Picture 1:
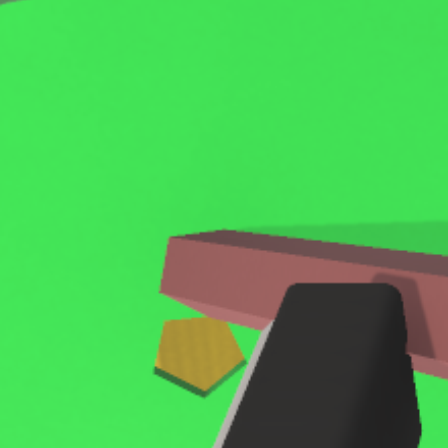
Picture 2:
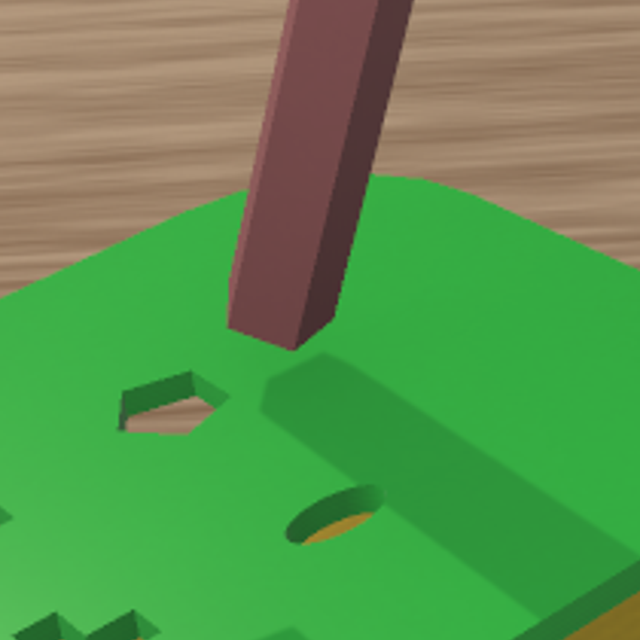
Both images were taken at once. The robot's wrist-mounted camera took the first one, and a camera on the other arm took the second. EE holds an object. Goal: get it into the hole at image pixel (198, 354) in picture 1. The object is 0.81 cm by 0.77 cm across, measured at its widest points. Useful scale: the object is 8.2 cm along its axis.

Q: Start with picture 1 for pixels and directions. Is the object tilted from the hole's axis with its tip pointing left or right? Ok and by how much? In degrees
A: left, 18°
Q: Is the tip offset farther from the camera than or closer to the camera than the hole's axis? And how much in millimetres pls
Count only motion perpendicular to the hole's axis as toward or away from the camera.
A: closer, 9.1 mm
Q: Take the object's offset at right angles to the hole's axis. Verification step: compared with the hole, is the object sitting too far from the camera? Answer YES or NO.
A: NO
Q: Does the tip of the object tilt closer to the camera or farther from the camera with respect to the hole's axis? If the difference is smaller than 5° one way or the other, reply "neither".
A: farther
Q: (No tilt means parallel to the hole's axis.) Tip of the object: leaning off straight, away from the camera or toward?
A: Away
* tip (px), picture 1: (202, 271)
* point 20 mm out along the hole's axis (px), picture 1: (192, 428)
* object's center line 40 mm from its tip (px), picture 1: (391, 307)
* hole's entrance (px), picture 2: (169, 404)
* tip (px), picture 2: (275, 311)
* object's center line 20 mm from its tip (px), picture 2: (327, 87)
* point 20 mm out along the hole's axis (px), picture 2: (118, 152)
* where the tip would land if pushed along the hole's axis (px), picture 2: (284, 358)
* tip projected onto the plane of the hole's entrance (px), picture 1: (203, 260)
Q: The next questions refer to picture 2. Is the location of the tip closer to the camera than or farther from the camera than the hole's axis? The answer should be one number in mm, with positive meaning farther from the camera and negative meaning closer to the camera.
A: 3.1
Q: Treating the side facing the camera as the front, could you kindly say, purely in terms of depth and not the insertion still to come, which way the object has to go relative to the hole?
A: Toward the front
